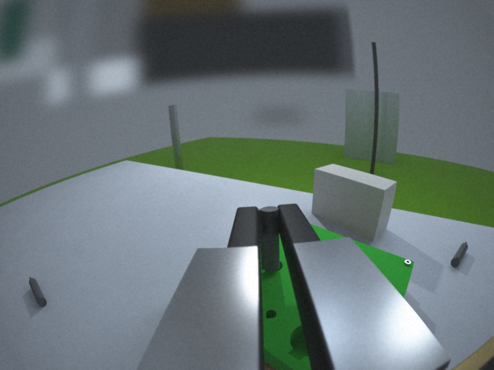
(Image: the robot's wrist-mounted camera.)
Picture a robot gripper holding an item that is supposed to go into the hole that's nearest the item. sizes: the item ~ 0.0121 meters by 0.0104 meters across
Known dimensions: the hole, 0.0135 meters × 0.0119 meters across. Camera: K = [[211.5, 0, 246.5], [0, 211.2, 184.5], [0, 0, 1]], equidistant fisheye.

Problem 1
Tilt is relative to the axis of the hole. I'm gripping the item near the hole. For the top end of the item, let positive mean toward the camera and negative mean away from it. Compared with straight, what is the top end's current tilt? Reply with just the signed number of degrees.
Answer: -8.7
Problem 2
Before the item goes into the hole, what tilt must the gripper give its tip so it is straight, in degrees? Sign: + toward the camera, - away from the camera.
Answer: -8.7°
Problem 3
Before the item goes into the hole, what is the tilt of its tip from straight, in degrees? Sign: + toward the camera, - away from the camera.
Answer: +8.7°
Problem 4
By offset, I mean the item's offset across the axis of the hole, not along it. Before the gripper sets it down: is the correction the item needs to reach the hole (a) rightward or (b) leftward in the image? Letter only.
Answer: a
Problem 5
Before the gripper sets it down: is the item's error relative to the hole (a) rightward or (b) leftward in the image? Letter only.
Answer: b
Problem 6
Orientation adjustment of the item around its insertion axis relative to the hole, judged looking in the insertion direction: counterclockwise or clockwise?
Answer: counterclockwise
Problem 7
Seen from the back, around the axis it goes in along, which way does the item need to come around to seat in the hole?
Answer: Counterclockwise
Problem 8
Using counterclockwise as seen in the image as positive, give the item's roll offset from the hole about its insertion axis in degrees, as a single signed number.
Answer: -44.4
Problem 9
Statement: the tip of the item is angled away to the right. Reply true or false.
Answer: true
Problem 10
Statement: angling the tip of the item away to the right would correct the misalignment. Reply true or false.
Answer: false
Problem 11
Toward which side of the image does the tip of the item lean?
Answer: Right
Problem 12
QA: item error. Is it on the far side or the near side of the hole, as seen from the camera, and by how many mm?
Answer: Near side, 5.3 mm
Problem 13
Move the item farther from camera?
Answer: Yes
